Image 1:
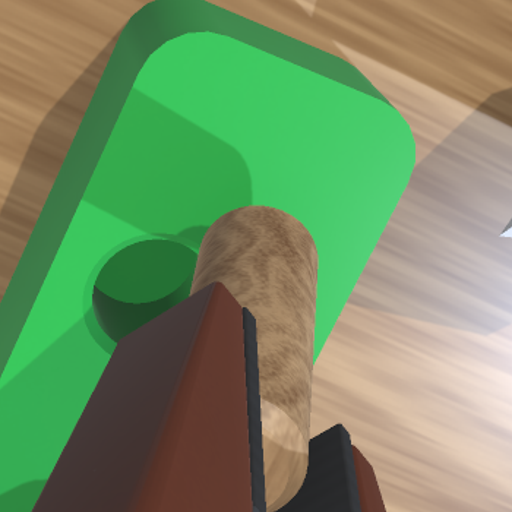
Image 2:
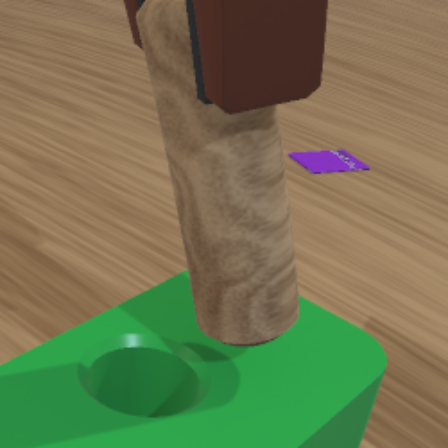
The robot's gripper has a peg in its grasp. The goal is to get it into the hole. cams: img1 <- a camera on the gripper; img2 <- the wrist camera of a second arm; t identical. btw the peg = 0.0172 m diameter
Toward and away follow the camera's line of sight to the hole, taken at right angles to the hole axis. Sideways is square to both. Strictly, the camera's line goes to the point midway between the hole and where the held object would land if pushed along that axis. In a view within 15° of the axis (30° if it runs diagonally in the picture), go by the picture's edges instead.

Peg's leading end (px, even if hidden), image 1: (259, 253)
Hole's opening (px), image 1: (155, 301)
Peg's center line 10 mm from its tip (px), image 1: (254, 285)
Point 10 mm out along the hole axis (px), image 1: (163, 329)
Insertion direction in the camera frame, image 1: [-0.13, -0.34, 0.93]
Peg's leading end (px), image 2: (249, 323)
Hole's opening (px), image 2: (144, 372)
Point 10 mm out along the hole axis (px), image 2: (150, 322)
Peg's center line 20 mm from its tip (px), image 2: (234, 214)
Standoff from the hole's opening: 7.7 mm
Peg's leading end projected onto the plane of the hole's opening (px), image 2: (241, 361)
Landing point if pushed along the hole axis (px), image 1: (249, 233)
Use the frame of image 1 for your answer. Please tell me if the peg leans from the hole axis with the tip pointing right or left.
Right
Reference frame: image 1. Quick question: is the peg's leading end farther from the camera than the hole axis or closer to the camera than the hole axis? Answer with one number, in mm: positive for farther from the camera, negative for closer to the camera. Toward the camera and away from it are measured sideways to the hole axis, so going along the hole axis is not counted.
-4.6
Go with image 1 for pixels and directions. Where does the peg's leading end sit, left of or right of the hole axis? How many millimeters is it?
16.9 mm right
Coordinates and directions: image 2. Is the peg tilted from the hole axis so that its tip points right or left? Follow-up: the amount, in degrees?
15 deg right
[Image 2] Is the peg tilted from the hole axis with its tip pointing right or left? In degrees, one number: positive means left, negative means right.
-15
